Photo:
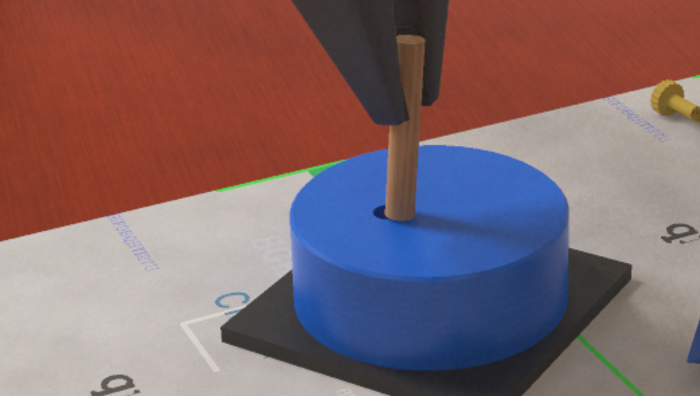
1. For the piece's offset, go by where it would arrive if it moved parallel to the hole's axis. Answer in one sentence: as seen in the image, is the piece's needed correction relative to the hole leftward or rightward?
Its needed correction is leftward.

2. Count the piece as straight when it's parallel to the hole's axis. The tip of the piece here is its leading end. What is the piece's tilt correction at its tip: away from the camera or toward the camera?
The tip needs 6° away from the camera.

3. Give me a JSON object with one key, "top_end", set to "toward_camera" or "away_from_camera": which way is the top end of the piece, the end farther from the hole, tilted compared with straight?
{"top_end": "away_from_camera"}

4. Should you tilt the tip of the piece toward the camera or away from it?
away

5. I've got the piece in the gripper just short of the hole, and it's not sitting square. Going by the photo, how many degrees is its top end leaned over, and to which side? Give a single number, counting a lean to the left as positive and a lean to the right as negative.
-4°

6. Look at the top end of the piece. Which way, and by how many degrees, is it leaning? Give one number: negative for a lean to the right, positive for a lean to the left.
-4°

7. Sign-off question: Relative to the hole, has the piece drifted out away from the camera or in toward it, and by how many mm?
In toward the camera, 3 mm

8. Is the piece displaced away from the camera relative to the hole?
No

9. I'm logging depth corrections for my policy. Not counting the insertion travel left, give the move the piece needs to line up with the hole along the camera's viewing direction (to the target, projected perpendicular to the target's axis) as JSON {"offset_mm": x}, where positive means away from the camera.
{"offset_mm": 3}
